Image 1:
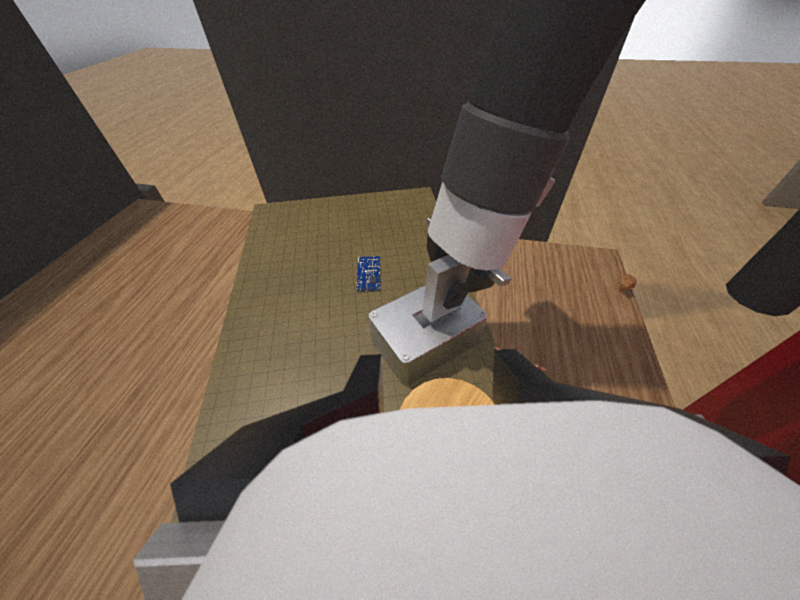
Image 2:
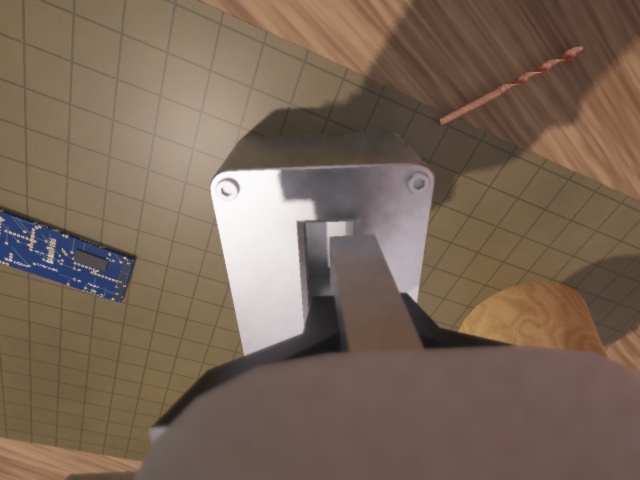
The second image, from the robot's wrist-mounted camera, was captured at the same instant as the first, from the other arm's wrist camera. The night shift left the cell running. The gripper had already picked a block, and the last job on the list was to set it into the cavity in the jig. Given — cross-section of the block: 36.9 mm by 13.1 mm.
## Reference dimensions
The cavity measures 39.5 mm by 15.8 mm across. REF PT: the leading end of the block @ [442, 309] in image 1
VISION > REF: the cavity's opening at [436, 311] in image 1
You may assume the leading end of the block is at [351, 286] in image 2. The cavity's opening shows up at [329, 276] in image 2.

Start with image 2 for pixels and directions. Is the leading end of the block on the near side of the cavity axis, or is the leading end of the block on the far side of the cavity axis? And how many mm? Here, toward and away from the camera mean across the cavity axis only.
Near side, 1 mm
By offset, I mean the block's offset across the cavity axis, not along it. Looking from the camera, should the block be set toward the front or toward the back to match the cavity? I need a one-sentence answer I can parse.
It should be set toward the back.
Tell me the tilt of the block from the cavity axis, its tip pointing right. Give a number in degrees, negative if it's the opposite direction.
-2
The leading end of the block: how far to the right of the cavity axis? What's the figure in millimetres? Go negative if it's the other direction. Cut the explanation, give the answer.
7
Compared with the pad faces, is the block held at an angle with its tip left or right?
Left
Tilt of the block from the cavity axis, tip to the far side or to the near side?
Far side
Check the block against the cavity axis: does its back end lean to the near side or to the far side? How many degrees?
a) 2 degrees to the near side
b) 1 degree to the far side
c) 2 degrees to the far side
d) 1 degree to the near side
a
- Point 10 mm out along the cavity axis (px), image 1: [437, 304]
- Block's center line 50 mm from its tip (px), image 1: [450, 269]
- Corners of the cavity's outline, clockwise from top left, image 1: [414, 315], [447, 298], [458, 308], [424, 326]
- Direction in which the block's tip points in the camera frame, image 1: [-0.02, 0.66, 0.75]
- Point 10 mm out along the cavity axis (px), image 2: [331, 295]
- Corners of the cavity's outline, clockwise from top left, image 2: [303, 226], [353, 224], [351, 319], [308, 321]
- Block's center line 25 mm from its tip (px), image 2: [364, 345]
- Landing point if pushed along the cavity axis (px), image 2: [348, 271]
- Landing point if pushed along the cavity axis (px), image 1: [442, 315]
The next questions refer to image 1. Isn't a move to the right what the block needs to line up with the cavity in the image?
No
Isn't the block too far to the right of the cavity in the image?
Yes
